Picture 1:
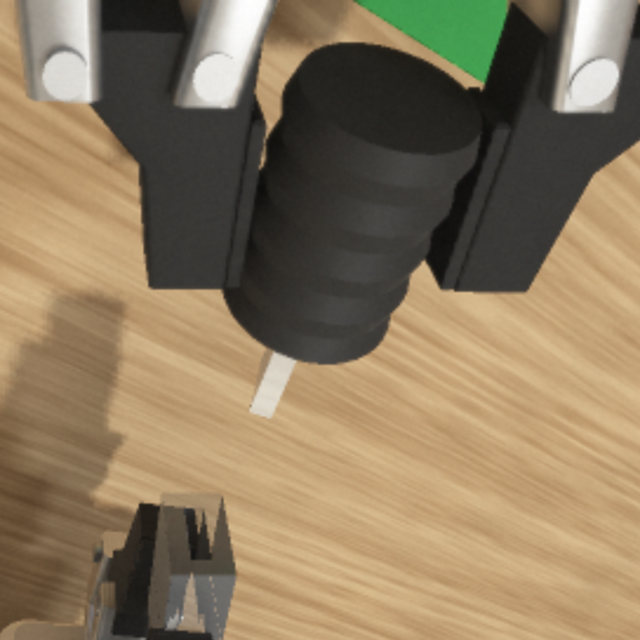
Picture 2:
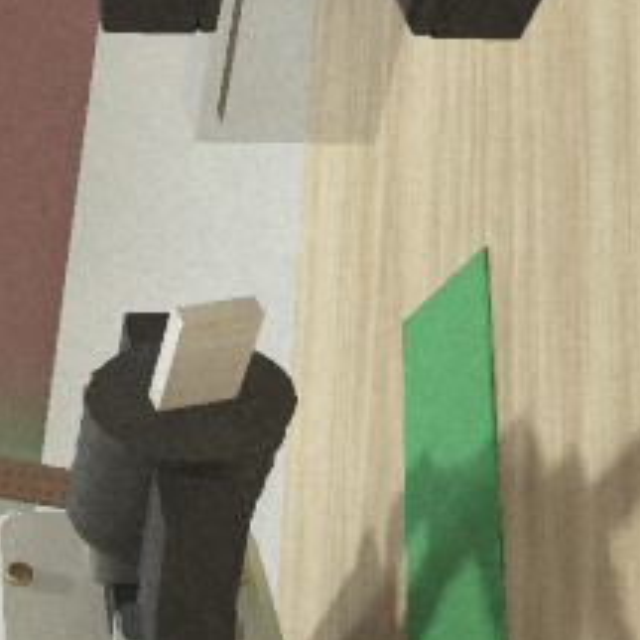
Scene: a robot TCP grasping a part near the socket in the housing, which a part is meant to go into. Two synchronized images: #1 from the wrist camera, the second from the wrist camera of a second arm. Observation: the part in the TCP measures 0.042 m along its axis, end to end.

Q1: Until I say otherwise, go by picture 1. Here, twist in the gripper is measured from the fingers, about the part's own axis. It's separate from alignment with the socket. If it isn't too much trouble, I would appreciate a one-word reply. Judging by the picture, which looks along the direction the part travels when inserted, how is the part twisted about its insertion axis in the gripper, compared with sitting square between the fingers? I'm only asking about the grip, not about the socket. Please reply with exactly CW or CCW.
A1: CW
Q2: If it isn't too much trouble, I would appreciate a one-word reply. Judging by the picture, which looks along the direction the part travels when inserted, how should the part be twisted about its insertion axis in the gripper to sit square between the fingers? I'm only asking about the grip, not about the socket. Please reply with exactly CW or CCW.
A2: CCW
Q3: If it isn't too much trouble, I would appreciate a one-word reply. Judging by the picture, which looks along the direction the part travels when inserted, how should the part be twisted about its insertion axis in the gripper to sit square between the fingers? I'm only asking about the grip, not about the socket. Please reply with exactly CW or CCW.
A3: CCW
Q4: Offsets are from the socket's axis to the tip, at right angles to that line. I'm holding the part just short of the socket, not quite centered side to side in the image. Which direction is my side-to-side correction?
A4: Leftward.
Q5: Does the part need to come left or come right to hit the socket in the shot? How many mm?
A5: Left, 6 mm
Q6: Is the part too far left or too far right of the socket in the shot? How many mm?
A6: Right, 6 mm
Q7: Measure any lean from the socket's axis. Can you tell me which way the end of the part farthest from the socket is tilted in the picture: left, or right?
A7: Right
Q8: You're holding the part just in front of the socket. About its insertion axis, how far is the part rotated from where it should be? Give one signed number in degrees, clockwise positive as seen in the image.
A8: +16°
